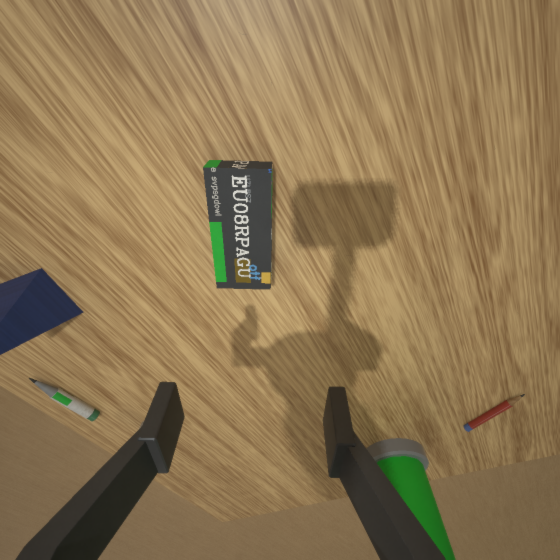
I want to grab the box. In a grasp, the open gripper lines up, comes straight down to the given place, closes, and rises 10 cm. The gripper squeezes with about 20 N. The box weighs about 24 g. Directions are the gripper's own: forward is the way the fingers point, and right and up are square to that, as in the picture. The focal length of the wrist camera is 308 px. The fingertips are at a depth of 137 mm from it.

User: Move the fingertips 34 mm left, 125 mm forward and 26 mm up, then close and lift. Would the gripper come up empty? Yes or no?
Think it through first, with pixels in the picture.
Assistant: Open fingertips: (176, 226) and (263, 228)
Their height above the table: 27 mm
Way in: clear.
Between the pads: nothing. They close 6 mm short of it.
Answer: Yes

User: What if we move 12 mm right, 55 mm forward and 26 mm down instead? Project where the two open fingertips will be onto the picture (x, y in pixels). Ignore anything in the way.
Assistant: (230, 349) and (330, 352)

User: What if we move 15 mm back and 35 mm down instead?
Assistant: (183, 474) and (320, 478)

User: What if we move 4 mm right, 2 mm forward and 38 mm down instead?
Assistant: (202, 441) and (325, 444)

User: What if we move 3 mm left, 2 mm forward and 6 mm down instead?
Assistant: (178, 402) and (317, 406)
